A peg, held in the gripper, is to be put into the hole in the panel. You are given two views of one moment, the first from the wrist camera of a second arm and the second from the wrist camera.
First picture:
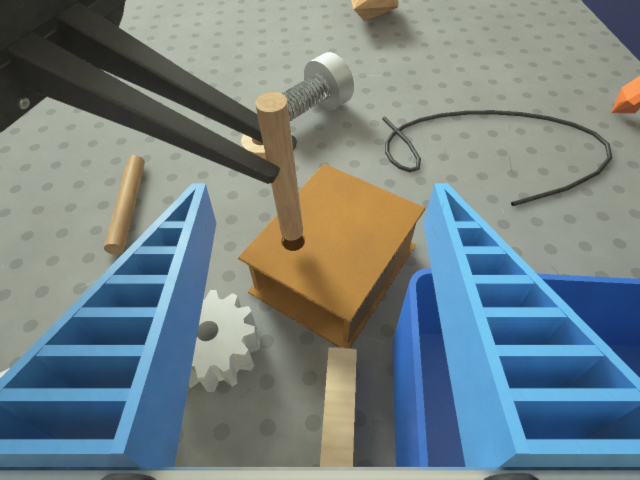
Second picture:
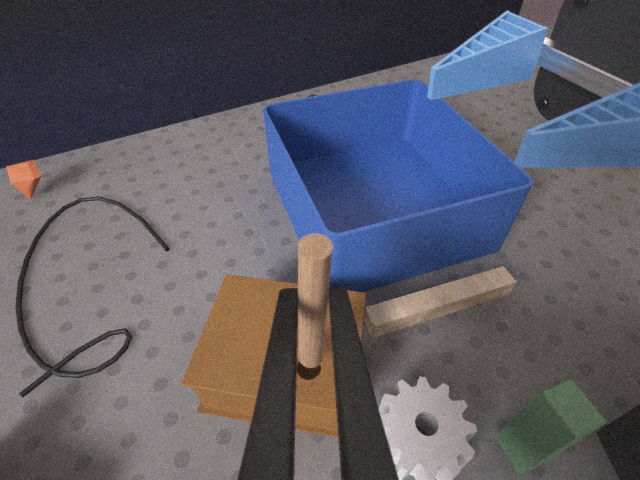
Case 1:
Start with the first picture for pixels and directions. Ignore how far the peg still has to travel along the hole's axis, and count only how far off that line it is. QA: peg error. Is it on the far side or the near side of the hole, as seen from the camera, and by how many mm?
Near side, 1.2 mm
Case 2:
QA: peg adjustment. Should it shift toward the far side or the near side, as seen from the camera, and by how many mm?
Far side, 1.2 mm
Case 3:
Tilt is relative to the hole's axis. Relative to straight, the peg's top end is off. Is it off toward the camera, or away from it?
toward
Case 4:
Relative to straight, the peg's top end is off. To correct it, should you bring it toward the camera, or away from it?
away
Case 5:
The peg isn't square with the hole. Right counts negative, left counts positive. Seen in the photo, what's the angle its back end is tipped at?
2°
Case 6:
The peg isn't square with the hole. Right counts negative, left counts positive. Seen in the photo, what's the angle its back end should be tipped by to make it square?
-2°
